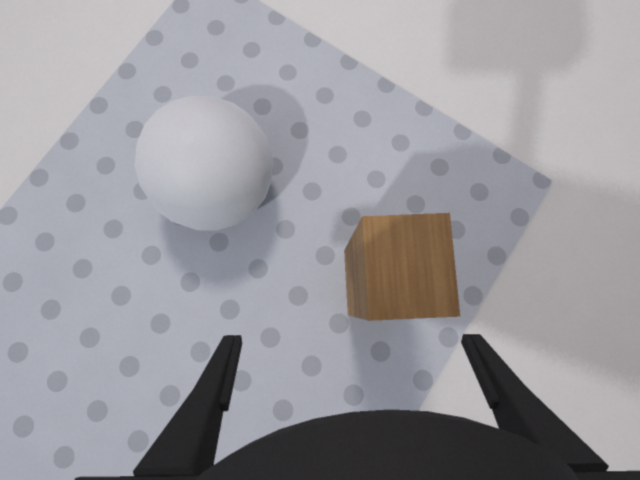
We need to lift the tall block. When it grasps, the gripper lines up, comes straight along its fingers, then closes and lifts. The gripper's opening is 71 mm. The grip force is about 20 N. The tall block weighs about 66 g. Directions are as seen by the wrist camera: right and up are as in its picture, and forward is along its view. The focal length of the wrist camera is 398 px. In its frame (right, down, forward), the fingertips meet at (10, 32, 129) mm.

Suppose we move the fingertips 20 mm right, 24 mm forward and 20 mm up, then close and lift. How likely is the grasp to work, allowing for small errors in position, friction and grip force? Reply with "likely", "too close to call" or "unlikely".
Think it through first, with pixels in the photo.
Open fingertips: (306, 270) and (490, 269)
Their height above the table: 80 mm
Way in: clear.
The fingers overlap it by 14 mm from their tips.
Width at the pads: 31 mm
Once gripped, the pads press on it head-on.
Weight: about 66 g
Center of mass: (387, 275)
The pads can hold that.
Answer: likely

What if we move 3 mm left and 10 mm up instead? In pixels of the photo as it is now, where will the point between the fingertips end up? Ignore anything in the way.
(343, 307)

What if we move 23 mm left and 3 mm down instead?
(280, 347)

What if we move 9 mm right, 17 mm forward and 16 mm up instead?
(372, 284)

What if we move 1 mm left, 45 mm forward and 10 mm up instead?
(341, 289)
